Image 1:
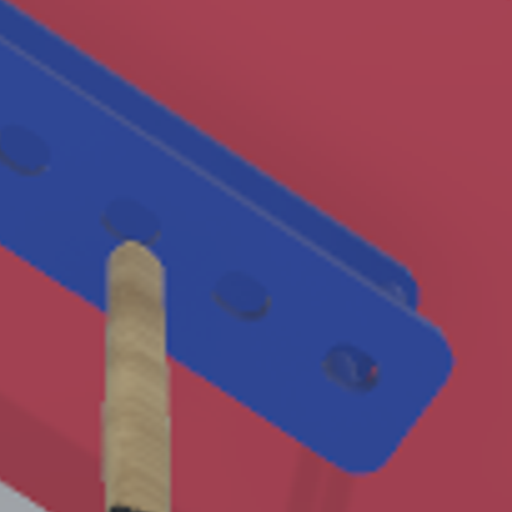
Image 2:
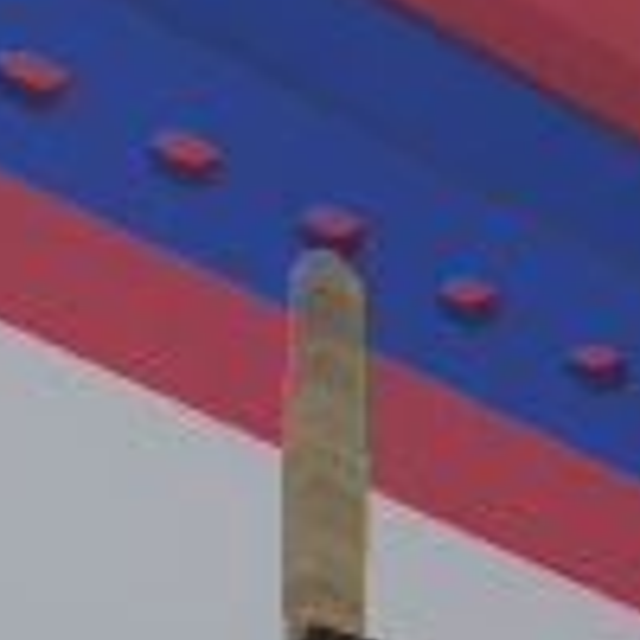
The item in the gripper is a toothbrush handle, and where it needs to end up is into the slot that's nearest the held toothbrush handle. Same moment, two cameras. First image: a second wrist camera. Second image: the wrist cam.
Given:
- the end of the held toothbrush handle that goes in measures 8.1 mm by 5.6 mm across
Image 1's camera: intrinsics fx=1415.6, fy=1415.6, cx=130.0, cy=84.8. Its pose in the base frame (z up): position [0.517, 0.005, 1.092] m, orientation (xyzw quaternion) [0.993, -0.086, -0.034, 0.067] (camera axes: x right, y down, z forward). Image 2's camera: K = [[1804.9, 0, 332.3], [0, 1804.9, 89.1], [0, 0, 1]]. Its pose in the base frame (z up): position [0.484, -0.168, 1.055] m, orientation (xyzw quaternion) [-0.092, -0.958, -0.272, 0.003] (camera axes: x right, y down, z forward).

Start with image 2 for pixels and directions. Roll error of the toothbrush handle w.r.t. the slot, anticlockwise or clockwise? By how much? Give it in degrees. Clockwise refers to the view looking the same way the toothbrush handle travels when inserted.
clockwise, 3 deg
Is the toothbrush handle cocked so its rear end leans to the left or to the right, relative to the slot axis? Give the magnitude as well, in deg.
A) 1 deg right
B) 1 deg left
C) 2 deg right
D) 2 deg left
D
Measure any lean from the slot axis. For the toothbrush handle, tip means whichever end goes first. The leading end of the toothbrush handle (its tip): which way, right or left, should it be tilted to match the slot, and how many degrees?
Left, 2°
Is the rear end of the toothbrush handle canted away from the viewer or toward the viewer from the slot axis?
toward
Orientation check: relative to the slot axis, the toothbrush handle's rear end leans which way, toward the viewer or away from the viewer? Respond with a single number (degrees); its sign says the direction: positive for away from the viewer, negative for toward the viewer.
-12
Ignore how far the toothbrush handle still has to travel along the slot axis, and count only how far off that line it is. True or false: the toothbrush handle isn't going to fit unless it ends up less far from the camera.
False
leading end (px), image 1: (135, 254)
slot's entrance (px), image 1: (131, 223)
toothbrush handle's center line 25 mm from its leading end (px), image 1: (136, 341)
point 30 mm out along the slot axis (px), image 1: (119, 277)
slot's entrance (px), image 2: (331, 234)
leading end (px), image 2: (326, 265)
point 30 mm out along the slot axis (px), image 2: (346, 404)
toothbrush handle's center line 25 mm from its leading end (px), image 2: (325, 372)
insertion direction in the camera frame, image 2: [-0.06, -0.52, 0.85]
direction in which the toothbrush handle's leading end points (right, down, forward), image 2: [0.00, -0.34, 0.94]
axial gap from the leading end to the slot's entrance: 9.2 mm
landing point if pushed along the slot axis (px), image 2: (322, 218)
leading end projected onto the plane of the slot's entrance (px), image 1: (138, 238)
